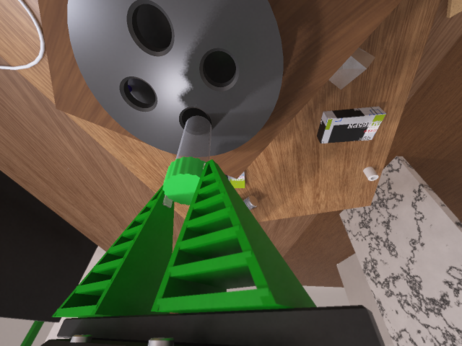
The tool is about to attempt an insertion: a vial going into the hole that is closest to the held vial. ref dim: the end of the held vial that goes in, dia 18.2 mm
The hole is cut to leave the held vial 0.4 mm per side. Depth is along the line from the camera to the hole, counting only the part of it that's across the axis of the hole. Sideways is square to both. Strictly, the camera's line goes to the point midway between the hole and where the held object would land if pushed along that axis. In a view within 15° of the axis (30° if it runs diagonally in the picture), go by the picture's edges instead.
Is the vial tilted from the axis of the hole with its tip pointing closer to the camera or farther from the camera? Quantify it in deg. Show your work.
If it were straight, the vial would be seen about 35° from end-on
It's seen about 31° from end-on
Its rear end leans 35 - 31 = 4° closer to the camera, so its tip points farther from the camera
Final answer: farther, 4 deg

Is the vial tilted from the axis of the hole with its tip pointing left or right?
left
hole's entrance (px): (195, 121)
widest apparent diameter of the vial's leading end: 24 px
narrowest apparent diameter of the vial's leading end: 20 px
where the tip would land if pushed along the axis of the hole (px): (199, 125)
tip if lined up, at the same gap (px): (194, 123)
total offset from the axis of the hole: 3.8 mm
